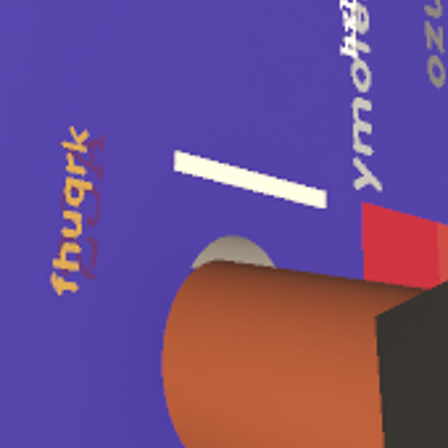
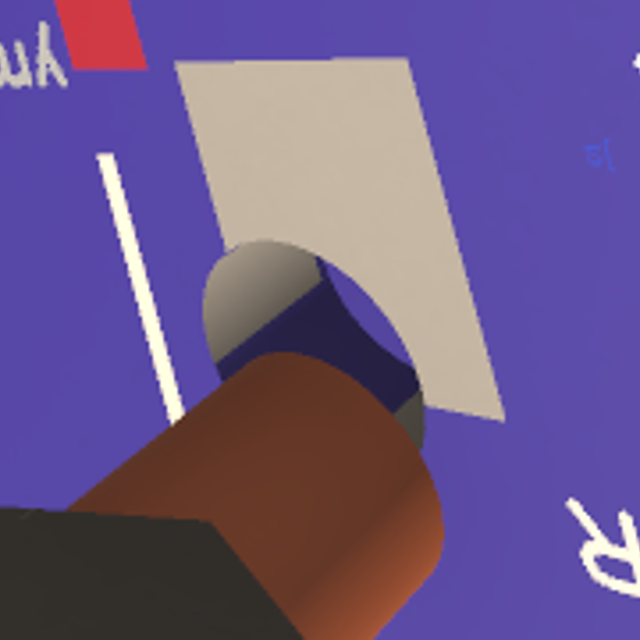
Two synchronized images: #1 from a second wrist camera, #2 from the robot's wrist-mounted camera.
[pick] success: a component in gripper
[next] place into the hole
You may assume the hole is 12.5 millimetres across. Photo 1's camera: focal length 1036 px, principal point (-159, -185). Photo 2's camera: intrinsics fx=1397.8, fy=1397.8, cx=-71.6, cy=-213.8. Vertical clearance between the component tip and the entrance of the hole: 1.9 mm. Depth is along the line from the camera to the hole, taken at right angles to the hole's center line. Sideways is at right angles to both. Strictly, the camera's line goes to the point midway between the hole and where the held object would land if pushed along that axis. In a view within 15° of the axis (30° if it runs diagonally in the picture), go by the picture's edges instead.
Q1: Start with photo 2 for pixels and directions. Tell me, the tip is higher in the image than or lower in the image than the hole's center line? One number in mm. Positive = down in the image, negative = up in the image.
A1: 4.0

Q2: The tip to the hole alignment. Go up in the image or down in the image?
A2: up

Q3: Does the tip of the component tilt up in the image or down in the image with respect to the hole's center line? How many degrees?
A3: 0°
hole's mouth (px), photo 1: (238, 339)
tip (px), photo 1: (223, 362)
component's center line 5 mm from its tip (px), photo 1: (300, 380)
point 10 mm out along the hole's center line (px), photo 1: (392, 371)
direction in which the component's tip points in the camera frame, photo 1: [-0.58, 0.22, 0.79]
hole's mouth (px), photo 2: (306, 363)
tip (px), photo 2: (329, 470)
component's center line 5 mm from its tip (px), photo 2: (267, 528)
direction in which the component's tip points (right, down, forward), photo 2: [0.74, -0.21, 0.64]
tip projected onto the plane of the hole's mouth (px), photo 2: (351, 450)
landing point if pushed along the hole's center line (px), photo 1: (197, 356)

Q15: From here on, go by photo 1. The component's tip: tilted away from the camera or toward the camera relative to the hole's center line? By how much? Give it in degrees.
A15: 0°
